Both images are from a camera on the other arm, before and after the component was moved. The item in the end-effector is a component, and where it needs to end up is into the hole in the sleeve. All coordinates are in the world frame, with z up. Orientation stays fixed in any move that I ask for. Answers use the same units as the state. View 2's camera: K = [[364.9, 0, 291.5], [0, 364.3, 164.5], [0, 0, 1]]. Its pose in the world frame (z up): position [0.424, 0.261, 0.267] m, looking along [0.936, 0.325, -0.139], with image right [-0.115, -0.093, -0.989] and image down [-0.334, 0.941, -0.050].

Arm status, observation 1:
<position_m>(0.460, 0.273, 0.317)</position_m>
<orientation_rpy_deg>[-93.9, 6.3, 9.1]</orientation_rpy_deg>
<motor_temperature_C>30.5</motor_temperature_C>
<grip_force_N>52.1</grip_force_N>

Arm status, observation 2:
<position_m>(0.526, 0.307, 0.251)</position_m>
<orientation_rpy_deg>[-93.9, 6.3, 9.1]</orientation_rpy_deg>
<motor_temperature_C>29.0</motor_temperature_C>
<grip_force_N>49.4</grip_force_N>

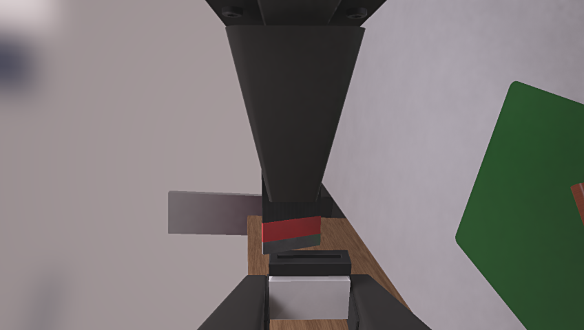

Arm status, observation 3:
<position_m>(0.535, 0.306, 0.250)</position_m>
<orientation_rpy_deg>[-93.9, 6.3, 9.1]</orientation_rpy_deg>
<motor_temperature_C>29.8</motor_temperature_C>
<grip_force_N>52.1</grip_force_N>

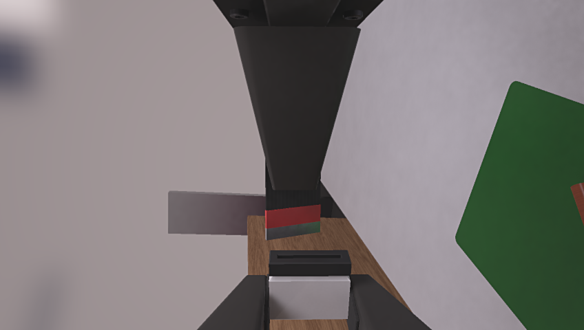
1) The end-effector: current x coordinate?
0.535 m
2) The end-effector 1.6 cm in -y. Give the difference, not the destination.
(0.000, -0.016, 0.000)
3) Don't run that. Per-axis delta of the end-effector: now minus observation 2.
(0.009, -0.001, -0.001)
